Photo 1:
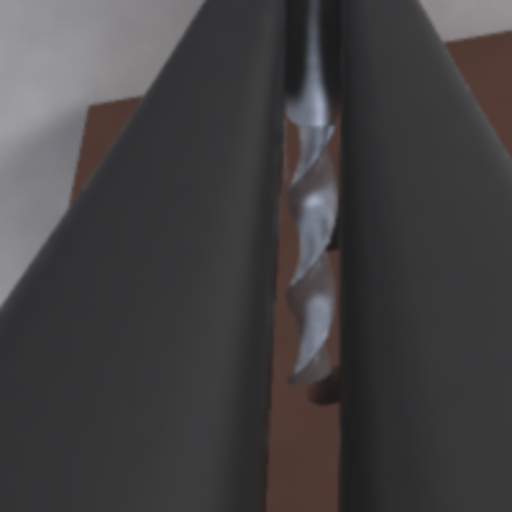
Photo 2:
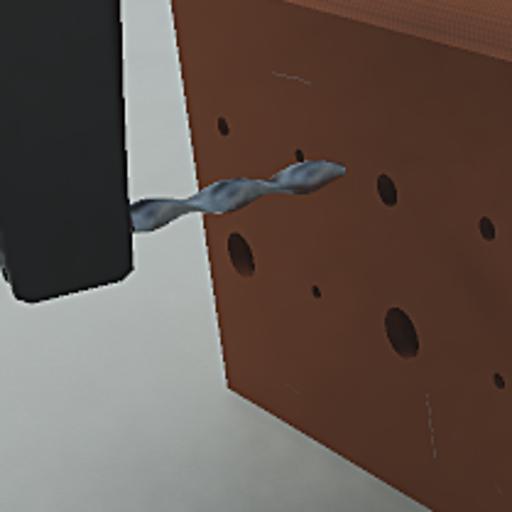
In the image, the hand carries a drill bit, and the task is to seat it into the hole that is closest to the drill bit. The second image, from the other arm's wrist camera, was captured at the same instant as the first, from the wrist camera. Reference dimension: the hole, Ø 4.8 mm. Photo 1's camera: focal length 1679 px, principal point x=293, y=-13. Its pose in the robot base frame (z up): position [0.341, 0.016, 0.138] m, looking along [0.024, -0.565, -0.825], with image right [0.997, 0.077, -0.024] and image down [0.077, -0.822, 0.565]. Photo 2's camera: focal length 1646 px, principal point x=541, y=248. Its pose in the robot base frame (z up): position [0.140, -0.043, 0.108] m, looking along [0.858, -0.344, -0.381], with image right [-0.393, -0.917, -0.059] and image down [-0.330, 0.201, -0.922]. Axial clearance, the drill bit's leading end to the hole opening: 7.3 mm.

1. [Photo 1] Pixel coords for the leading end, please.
x=309, y=374
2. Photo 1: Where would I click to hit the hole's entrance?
x=328, y=385
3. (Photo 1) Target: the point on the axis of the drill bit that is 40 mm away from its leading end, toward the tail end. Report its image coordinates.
x=313, y=6
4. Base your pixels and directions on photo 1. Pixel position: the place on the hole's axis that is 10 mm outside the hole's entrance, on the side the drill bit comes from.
x=304, y=311
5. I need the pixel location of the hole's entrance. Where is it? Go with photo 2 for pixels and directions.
x=387, y=190
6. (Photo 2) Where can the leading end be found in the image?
x=341, y=169
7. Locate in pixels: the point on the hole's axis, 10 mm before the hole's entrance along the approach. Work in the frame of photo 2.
x=328, y=210
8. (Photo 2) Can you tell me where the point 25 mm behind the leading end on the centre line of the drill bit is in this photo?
x=164, y=211
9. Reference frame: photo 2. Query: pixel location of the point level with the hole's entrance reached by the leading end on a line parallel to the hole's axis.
x=384, y=155
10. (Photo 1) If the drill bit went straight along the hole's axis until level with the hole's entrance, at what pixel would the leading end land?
x=327, y=428
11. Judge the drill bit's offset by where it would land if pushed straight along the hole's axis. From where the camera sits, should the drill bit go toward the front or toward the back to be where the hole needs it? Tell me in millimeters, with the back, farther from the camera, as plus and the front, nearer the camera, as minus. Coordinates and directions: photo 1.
+5.0 mm
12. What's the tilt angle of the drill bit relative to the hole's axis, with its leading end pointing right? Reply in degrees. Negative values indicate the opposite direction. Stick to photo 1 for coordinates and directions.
-13.5
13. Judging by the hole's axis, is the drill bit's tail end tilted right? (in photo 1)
yes
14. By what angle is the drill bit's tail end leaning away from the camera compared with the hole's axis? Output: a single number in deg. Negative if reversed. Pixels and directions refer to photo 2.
13.0
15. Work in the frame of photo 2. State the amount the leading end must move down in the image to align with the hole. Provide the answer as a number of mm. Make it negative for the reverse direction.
4.8
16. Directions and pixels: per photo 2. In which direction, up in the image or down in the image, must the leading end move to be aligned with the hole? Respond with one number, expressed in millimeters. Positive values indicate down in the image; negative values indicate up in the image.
4.8
